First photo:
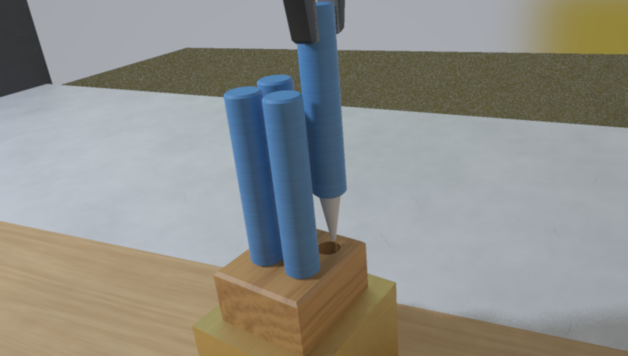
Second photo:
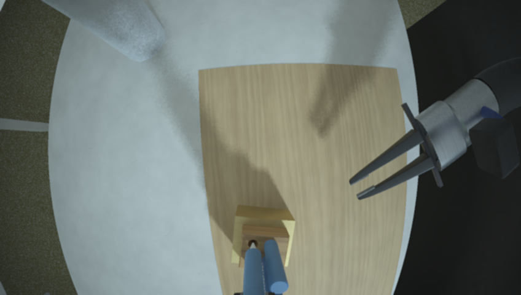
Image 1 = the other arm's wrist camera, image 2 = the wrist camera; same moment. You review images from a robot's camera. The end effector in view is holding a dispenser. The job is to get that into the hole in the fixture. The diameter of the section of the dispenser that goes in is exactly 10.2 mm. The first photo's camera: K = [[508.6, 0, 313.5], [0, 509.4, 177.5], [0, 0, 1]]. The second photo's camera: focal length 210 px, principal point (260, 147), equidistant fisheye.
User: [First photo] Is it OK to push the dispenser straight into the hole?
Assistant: Not yet. Shift the dispenser 2.7 mm left and 1.6 mm away from the camera. Then guide it straight in.
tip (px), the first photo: (333, 240)
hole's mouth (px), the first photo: (328, 247)
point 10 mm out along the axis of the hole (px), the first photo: (326, 229)
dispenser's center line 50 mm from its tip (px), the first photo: (324, 136)
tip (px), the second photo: (253, 243)
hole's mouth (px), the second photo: (253, 244)
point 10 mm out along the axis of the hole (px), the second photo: (253, 248)
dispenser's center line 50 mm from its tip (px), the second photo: (253, 268)
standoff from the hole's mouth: 5.0 mm
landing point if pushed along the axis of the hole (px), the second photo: (253, 241)
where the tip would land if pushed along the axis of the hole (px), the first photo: (334, 249)
